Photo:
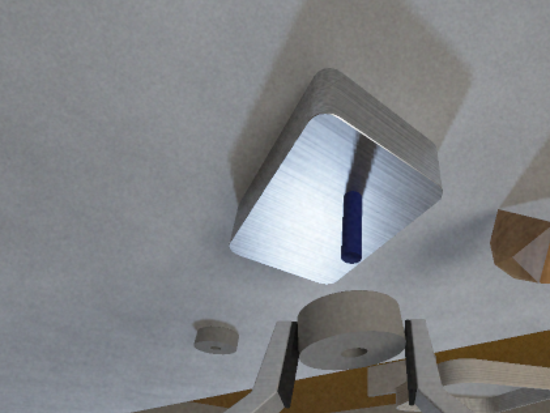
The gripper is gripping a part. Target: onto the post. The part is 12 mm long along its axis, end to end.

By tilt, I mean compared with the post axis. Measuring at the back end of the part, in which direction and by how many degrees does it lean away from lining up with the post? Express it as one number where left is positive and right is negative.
-8°

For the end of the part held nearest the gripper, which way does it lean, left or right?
right

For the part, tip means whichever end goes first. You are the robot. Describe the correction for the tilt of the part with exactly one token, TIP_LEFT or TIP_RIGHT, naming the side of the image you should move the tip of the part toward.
TIP_RIGHT

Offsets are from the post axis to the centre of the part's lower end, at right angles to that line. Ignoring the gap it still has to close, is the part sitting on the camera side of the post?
No

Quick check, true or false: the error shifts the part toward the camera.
False
